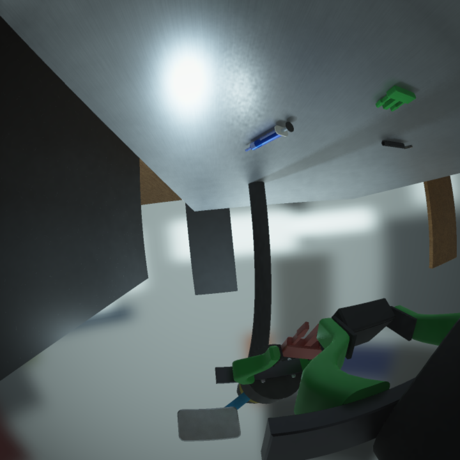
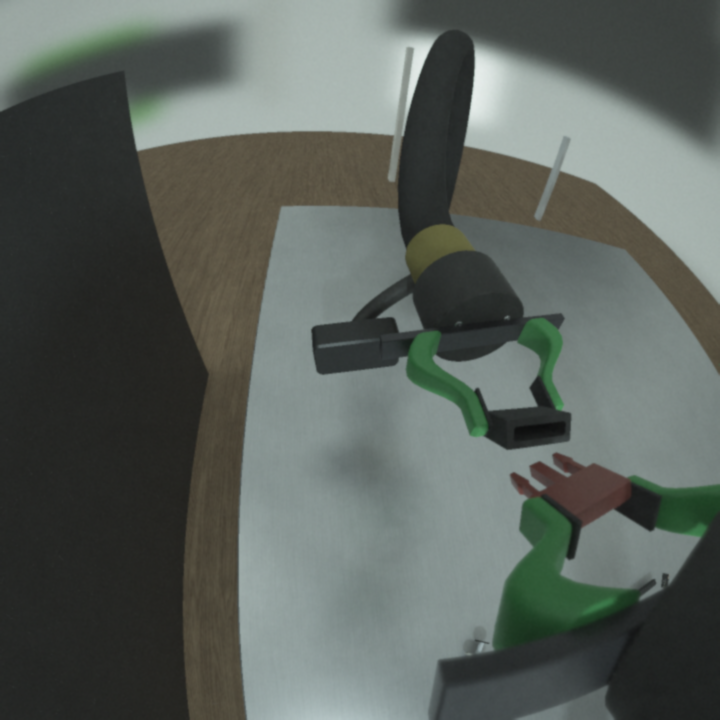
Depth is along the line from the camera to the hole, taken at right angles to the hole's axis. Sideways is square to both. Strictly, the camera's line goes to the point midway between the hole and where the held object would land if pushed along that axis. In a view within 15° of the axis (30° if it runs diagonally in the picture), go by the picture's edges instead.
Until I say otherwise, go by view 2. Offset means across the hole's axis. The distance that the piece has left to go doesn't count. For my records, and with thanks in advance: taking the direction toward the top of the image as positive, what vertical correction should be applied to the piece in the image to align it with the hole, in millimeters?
+17 mm
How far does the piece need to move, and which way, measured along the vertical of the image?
17 mm toward the top
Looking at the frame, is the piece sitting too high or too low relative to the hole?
Too low
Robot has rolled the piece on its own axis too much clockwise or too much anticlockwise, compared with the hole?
anticlockwise
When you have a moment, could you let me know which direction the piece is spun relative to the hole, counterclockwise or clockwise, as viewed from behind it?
Counterclockwise
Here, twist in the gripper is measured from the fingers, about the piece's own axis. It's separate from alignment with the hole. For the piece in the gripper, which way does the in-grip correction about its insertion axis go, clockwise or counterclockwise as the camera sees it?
clockwise
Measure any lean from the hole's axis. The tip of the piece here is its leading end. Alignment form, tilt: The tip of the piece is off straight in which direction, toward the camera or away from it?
The tip is off straight by 2° away from the camera.
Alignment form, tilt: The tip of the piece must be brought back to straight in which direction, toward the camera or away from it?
The tip must be brought back 2° toward the camera.
